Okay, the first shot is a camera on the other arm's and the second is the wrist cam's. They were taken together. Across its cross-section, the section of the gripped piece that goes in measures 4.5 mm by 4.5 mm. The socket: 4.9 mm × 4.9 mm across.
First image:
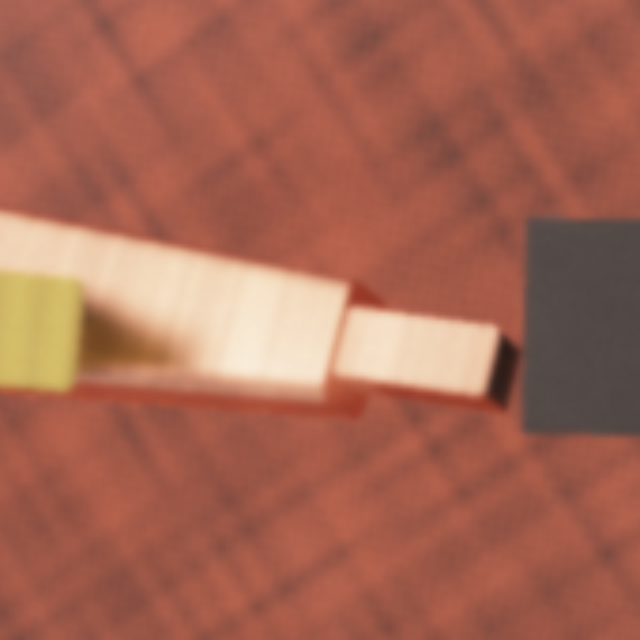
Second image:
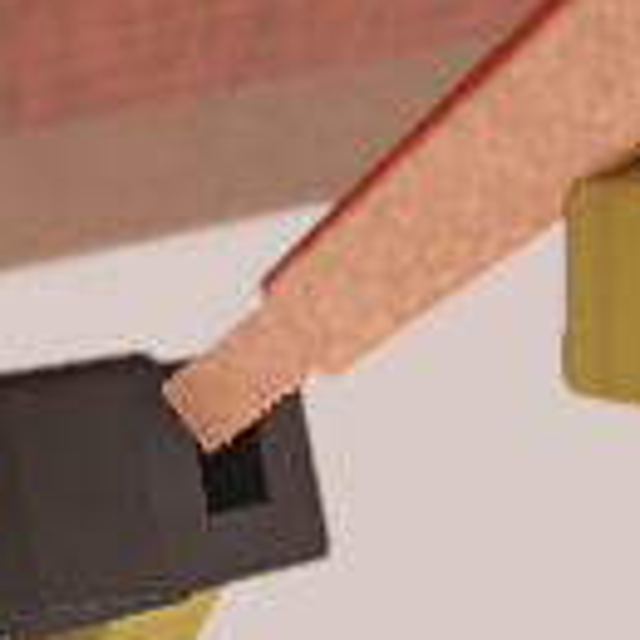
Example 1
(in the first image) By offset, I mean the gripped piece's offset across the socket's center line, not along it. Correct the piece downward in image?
No
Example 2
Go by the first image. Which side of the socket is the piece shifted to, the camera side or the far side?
The far side, 3 mm.
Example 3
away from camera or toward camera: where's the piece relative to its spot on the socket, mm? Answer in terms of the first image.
away from camera, 3 mm
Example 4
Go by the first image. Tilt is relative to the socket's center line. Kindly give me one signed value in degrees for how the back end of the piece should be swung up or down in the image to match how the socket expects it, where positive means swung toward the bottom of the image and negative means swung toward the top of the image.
+5.7°
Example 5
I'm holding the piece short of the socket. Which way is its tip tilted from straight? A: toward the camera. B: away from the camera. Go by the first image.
A
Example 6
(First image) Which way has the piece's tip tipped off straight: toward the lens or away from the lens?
Toward the lens, by 21.0°.
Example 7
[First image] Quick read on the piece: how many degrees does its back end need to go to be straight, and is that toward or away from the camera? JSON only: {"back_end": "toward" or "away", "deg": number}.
{"back_end": "toward", "deg": 21.0}
